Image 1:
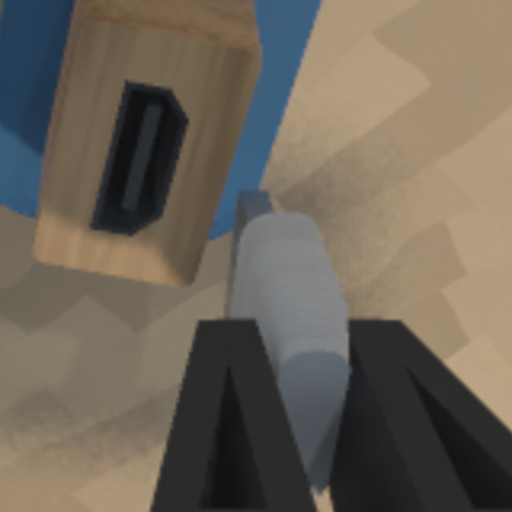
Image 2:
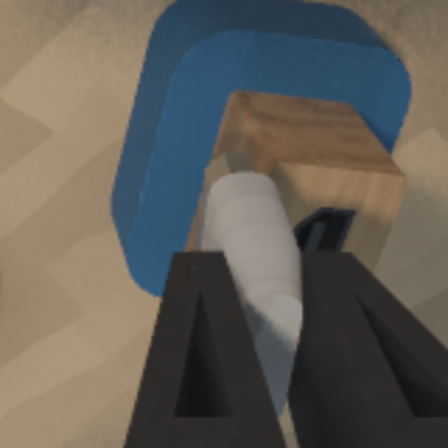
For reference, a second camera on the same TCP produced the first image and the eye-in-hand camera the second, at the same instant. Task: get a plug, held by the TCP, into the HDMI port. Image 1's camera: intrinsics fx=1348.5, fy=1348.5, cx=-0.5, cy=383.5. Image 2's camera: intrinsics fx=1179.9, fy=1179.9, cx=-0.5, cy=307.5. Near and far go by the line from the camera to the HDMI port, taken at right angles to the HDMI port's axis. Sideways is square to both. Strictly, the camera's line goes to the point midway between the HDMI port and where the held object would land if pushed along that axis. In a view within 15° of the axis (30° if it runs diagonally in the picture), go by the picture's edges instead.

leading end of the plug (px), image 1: [253, 252]
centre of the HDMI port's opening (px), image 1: [140, 163]
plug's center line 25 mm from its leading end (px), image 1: [299, 414]
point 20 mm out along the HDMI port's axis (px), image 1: [140, 289]
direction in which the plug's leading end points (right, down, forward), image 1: [0.00, -0.61, 0.80]
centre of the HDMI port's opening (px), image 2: [307, 267]
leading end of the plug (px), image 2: [220, 206]
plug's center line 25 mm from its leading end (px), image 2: [259, 349]
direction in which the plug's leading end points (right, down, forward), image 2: [0.00, -0.61, 0.80]
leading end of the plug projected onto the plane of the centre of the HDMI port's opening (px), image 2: [219, 203]
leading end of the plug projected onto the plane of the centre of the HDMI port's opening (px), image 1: [253, 249]

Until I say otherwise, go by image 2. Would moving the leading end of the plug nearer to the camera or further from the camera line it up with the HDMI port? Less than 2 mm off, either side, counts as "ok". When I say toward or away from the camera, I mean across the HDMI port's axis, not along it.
further

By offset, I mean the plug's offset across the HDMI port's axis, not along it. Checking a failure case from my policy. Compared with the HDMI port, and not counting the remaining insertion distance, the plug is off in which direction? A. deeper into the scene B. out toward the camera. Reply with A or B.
B

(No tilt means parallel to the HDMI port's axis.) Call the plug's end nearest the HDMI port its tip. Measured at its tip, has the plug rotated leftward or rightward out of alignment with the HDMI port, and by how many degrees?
Rightward, 5.3°

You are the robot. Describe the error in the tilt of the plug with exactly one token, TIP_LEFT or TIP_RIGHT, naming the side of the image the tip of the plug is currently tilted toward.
TIP_RIGHT

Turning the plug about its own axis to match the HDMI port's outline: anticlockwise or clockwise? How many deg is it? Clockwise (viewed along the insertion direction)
clockwise, 9.2°

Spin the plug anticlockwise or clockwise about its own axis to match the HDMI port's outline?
clockwise
